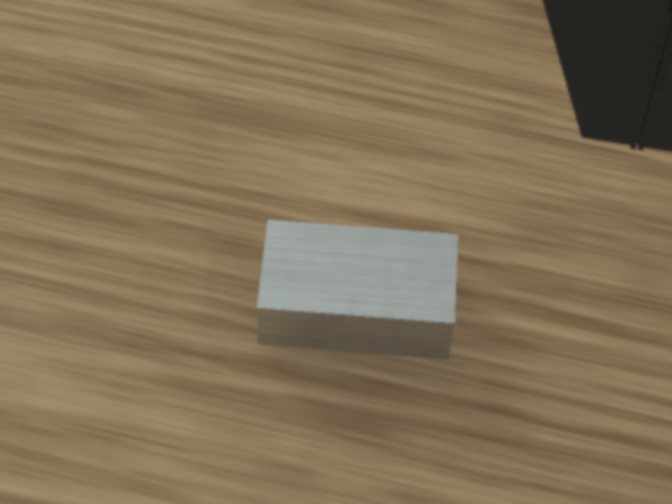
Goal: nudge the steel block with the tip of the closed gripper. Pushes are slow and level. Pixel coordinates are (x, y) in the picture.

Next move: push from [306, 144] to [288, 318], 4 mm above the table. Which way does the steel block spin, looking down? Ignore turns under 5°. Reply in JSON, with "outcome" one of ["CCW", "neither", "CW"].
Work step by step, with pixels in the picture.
In the picture, it goes mostly down.
The center of mass is at [357, 289]. Projected to the push's height, it's at [357, 294].
The push's line passes left of the center of mass.
Pushing down, left of the center of mass, turns it counterclockwise.
Answer: {"outcome": "CCW"}
